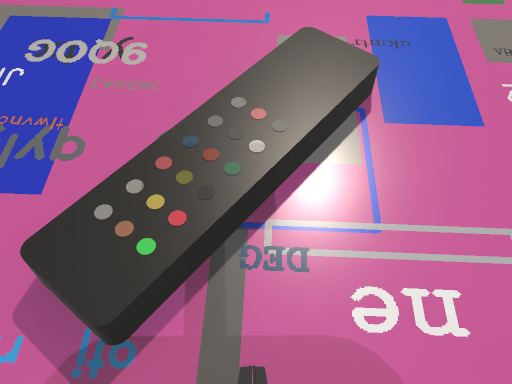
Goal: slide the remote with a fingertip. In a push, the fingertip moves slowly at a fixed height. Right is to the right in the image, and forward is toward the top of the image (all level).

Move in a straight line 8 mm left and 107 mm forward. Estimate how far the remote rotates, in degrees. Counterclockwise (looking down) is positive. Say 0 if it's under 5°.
0

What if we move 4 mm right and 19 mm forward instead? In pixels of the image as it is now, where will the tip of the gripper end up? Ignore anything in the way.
[262, 316]
